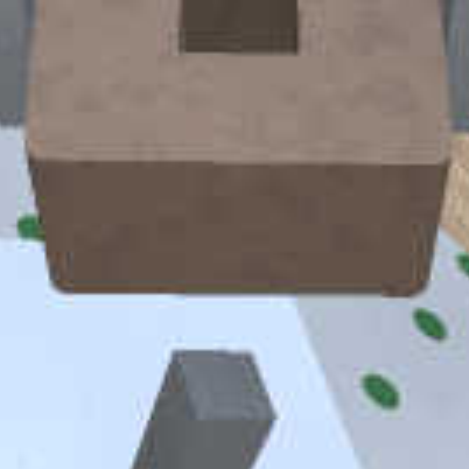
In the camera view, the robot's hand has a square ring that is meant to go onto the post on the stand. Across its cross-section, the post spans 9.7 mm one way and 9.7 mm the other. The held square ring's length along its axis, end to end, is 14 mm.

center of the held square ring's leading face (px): x=239, y=157
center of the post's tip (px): x=225, y=384
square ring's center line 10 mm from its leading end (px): x=239, y=60
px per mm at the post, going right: 9.0
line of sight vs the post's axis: 47.4°
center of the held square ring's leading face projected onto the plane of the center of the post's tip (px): x=175, y=337

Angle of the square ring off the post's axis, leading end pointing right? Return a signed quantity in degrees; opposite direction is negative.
16.3

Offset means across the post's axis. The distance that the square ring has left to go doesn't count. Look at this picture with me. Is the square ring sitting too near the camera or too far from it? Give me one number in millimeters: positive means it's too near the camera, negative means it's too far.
-3.5 mm

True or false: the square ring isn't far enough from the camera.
False

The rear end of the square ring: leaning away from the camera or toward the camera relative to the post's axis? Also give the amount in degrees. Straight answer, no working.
toward, 9.5°

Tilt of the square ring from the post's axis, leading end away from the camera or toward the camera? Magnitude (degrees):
away, 9.5°

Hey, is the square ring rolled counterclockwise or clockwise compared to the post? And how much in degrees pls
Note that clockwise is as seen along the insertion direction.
clockwise, 17.0°

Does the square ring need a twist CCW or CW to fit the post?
It needs a 17.0° twist CCW.
